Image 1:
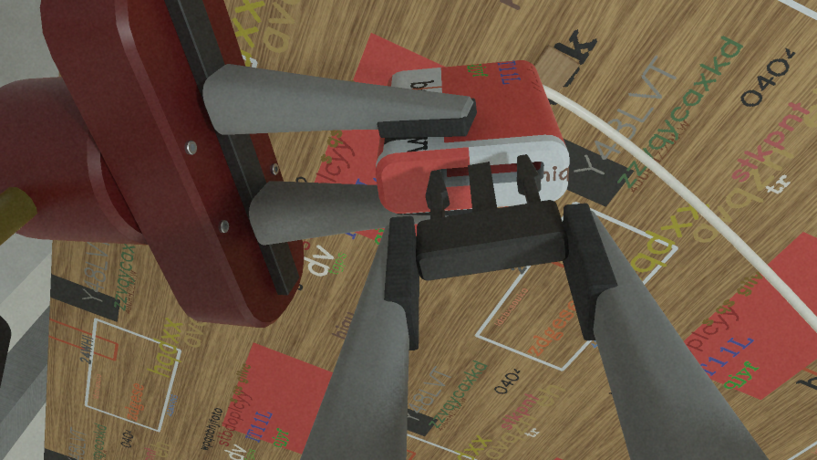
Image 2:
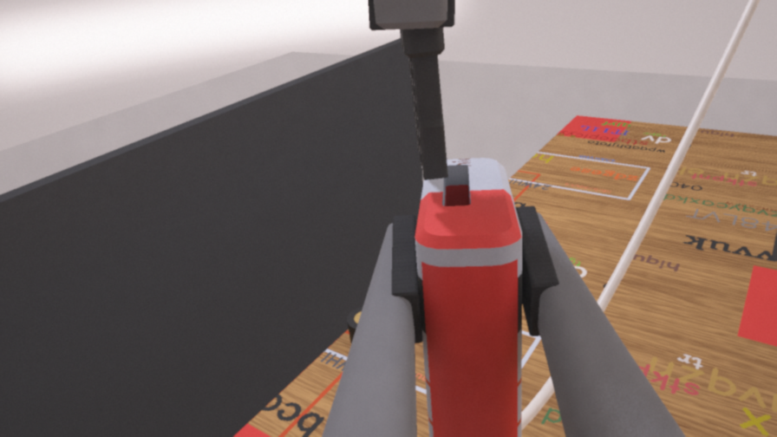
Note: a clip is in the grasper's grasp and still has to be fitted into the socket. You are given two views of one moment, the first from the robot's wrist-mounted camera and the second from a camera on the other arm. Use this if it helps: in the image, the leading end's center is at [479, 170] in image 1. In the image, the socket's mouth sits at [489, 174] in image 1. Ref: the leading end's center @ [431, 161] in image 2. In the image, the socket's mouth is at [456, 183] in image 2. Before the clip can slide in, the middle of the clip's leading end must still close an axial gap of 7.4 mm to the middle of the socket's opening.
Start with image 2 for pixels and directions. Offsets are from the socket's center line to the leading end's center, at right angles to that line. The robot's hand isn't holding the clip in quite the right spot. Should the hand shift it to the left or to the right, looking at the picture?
It should shift it to the right.
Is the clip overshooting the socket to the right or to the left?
left
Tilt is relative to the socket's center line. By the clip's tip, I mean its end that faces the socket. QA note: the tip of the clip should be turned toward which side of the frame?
Left
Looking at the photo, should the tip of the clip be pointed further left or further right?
It should be pointed further left.
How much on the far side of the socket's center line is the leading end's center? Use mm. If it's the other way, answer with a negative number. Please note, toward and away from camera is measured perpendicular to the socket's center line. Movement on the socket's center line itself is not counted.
-3.3
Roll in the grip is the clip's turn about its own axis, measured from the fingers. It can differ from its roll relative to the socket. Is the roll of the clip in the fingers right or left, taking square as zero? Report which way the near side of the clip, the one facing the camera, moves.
right
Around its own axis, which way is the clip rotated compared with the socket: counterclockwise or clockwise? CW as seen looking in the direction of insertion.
counterclockwise
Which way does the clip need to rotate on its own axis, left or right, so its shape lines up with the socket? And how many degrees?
6 degrees left
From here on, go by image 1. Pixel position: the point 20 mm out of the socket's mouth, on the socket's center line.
[495, 209]
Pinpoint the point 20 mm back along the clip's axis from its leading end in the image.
[484, 205]
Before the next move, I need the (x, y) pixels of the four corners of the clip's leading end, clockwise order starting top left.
[430, 171], [527, 153], [530, 170], [433, 187]
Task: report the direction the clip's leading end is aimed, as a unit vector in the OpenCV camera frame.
[0.03, -0.56, 0.83]
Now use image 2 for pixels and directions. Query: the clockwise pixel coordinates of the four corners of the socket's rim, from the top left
[444, 165], [468, 164], [471, 205], [442, 206]
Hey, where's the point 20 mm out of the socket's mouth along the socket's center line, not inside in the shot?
[453, 109]
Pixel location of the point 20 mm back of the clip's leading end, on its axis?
[424, 83]
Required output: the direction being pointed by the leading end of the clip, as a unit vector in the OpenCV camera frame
[0.12, 0.92, 0.37]
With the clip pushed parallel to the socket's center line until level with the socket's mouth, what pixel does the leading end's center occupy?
[433, 188]
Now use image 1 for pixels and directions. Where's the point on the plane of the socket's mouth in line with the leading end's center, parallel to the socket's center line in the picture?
[478, 158]
